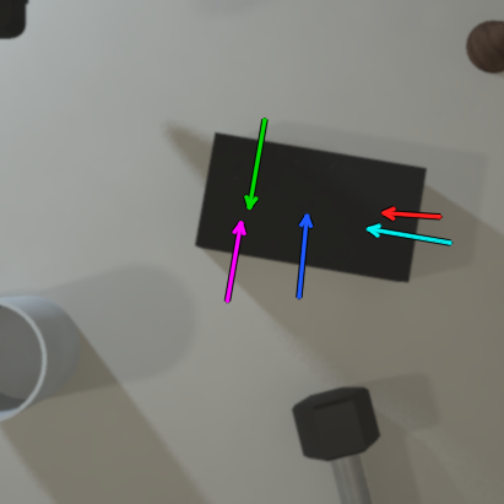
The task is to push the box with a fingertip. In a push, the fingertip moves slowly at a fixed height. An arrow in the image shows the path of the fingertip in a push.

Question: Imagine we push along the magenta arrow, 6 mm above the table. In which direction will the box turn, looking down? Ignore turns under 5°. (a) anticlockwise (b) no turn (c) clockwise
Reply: c
